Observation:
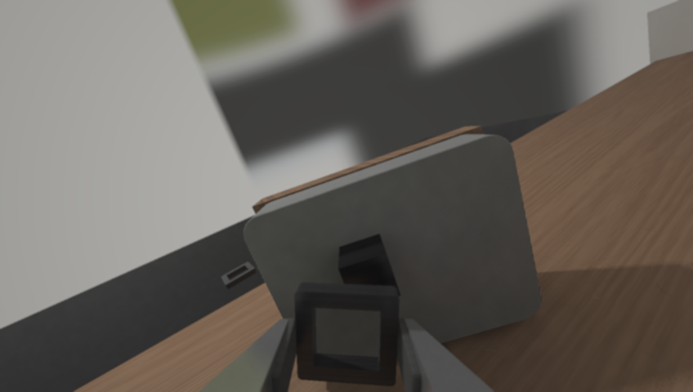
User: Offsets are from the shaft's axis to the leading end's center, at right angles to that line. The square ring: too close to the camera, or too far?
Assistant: Too far
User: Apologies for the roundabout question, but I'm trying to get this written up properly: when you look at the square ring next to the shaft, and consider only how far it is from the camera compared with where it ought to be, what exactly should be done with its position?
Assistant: Move it closer to the camera
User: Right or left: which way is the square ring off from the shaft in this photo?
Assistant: It's off to the left.
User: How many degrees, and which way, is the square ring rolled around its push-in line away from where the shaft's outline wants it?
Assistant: 19.6° clockwise.
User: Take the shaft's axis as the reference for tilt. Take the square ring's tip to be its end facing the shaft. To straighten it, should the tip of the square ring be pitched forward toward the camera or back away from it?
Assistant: The tip should be pitched forward toward the camera.
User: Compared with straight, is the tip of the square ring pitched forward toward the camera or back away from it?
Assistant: The tip is pitched back away from the camera.
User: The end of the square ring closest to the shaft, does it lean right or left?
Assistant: It leans right.
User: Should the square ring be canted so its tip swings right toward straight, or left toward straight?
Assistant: Left
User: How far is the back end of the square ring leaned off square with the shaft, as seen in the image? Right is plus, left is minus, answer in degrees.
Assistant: -4.3°
